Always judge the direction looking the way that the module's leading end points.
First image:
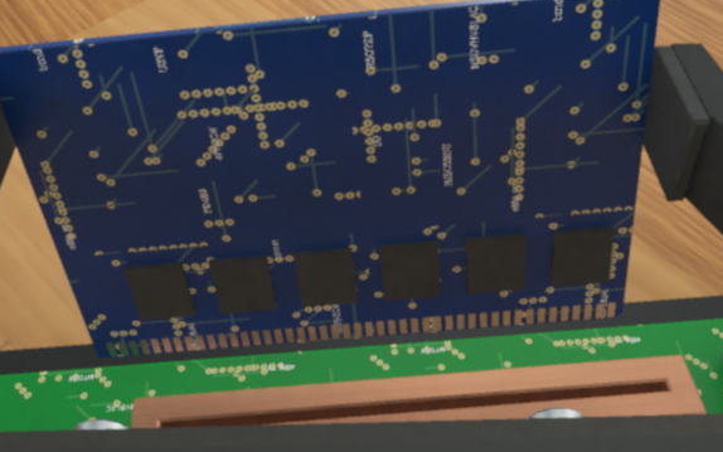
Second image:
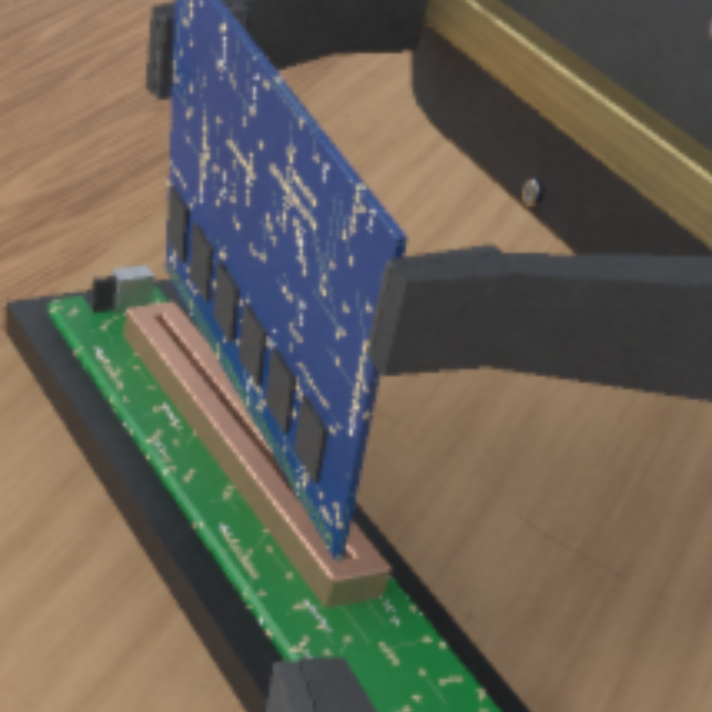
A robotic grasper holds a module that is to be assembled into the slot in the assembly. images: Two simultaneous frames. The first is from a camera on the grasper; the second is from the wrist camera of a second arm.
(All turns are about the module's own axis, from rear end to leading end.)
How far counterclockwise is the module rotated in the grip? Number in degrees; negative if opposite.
0
